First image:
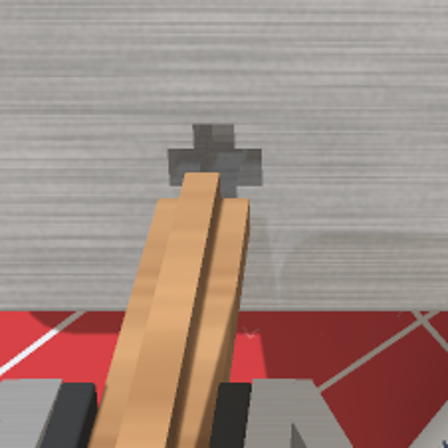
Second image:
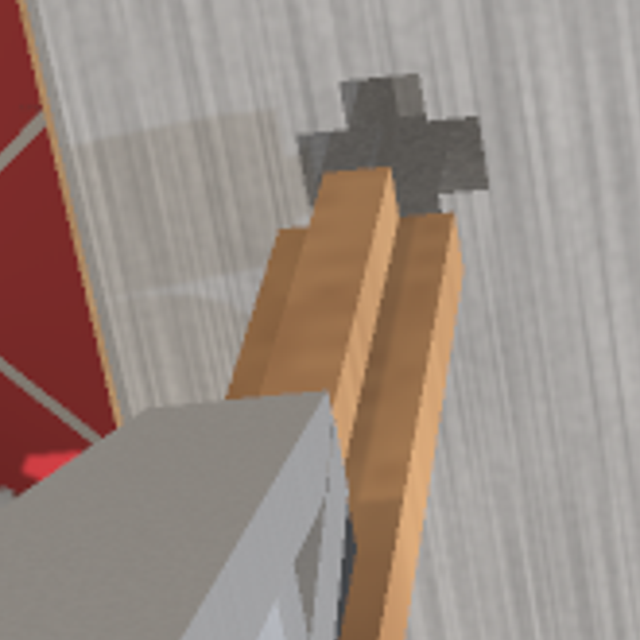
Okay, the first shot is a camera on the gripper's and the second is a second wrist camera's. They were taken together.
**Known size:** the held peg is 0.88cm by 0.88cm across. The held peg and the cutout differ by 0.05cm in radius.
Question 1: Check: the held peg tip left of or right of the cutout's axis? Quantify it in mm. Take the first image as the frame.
0 mm
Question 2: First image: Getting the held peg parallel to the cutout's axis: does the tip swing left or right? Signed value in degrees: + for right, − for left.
0
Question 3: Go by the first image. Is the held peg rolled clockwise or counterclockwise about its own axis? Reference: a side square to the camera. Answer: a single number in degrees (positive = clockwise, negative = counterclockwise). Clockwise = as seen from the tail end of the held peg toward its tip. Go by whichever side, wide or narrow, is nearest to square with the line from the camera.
-13
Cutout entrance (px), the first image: [215, 167]
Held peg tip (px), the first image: [204, 212]
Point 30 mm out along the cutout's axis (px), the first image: [184, 310]
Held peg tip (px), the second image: [372, 247]
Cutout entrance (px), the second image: [393, 162]
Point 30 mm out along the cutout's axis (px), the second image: [329, 439]
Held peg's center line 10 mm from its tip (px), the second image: [349, 340]
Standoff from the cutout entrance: 11 mm
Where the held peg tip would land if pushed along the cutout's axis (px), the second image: [392, 161]
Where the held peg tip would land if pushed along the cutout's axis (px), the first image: [214, 167]
